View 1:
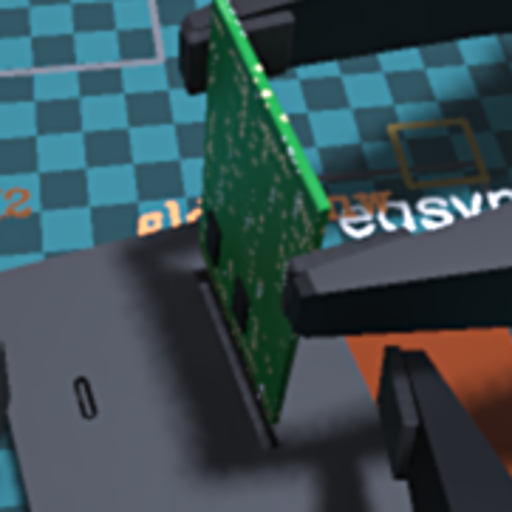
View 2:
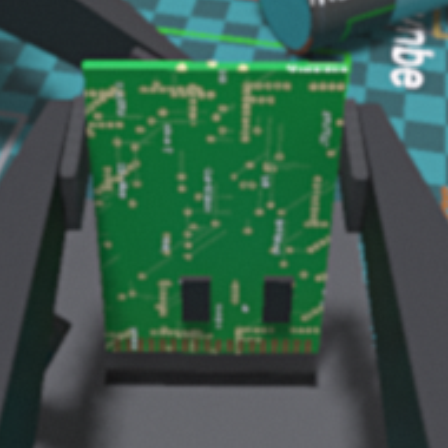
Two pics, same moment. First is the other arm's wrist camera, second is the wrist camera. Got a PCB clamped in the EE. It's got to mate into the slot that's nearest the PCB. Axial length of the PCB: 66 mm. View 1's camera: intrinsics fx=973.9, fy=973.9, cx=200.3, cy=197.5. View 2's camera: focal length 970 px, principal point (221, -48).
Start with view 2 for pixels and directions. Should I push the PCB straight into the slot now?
Yes. It's lined up and straight, so push it straight in.
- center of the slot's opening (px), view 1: (235, 353)
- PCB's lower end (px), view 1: (236, 331)
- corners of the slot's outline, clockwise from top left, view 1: (195, 270), (208, 266), (279, 445), (265, 450)
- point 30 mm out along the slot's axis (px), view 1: (246, 271)
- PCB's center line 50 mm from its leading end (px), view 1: (257, 167)
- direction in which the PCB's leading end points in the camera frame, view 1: [-0.03, 0.58, 0.82]
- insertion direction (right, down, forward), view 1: [-0.03, 0.58, 0.82]
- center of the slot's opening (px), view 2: (210, 378)
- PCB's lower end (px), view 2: (212, 348)
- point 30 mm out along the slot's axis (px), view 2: (211, 271)
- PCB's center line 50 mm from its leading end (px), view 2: (214, 146)
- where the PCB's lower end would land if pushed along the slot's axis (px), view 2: (212, 376)
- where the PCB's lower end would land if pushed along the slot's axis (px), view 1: (233, 352)
